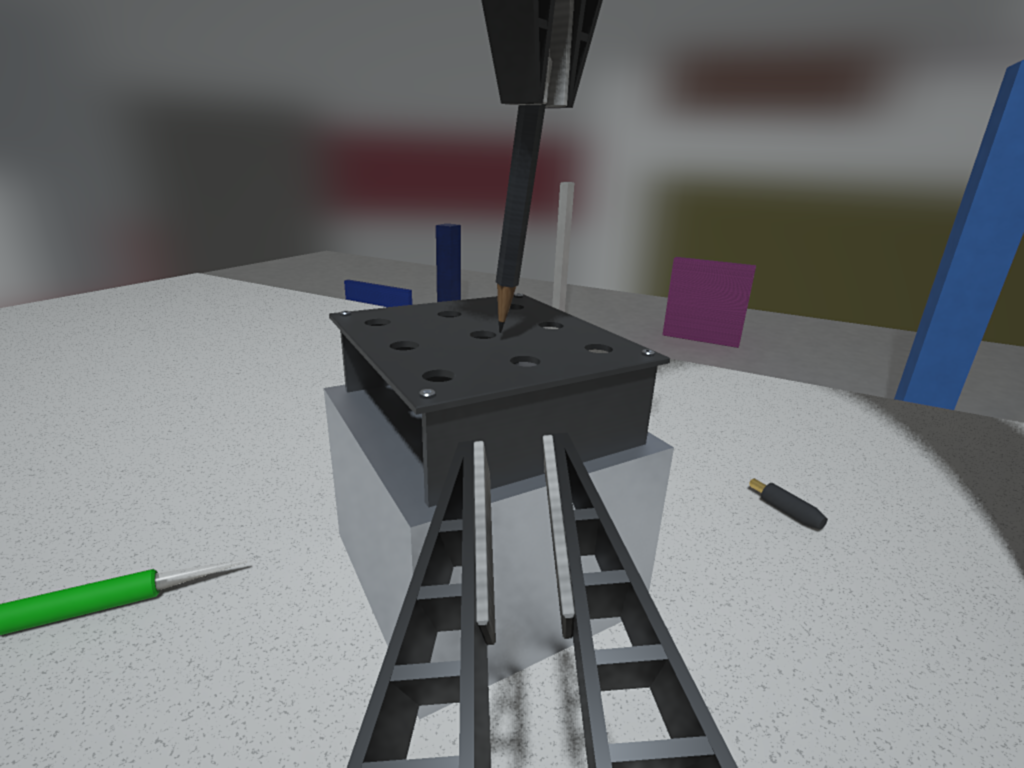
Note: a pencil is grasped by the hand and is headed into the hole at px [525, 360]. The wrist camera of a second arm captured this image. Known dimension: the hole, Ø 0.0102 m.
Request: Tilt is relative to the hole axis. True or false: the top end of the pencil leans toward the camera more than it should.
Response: True
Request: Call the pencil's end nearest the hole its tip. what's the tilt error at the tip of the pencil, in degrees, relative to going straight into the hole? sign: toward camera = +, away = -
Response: -4.4°
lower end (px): (500, 332)
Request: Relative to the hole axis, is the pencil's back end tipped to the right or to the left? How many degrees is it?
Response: right, 6.0°
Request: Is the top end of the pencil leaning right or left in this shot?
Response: Right.
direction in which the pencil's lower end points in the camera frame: [-0.14, 0.88, 0.46]
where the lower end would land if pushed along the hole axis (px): (499, 341)
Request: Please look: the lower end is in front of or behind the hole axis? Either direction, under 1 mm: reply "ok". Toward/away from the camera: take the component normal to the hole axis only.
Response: behind
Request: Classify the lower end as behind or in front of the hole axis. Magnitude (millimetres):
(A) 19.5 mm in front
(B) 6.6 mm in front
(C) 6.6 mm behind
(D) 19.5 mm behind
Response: D
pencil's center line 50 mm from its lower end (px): (520, 188)
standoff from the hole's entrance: 3.5 mm
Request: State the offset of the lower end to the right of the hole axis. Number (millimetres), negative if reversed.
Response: -9.1
